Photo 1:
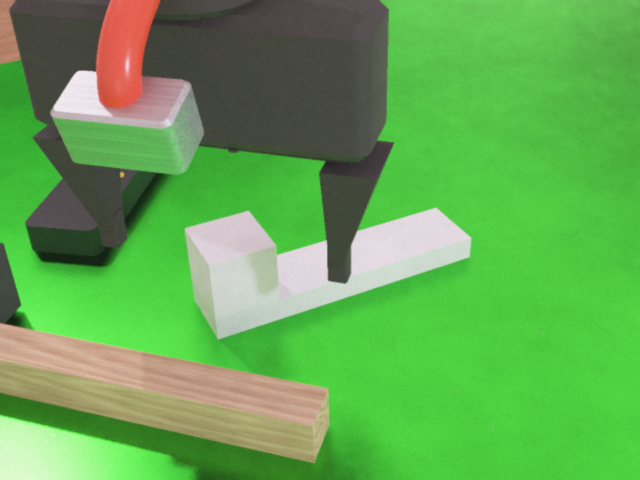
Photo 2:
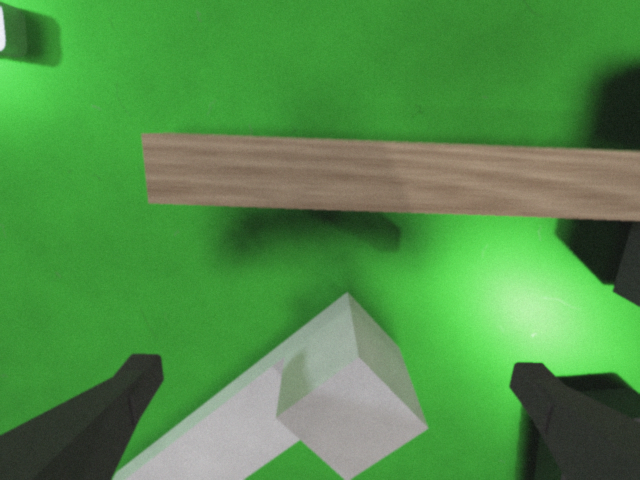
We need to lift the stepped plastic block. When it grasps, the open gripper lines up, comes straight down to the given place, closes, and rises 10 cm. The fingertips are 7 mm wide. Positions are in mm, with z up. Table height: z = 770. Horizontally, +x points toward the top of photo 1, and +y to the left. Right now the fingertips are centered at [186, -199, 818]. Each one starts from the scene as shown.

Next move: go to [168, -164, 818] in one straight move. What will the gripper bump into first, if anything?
Nothing

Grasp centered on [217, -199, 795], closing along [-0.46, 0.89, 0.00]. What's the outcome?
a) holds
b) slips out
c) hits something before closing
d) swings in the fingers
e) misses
a

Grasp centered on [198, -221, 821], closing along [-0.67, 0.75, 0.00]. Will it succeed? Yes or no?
No

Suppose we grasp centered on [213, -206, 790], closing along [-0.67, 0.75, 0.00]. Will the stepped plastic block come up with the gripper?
Yes

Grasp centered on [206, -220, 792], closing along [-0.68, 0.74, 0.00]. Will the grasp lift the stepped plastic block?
Yes

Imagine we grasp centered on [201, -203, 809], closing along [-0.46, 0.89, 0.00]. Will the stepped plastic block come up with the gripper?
Yes

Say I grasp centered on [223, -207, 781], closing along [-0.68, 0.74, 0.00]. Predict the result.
It's held firmly, and lifts cleanly.

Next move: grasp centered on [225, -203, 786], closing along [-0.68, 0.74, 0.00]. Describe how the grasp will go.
It's held firmly, and lifts cleanly.
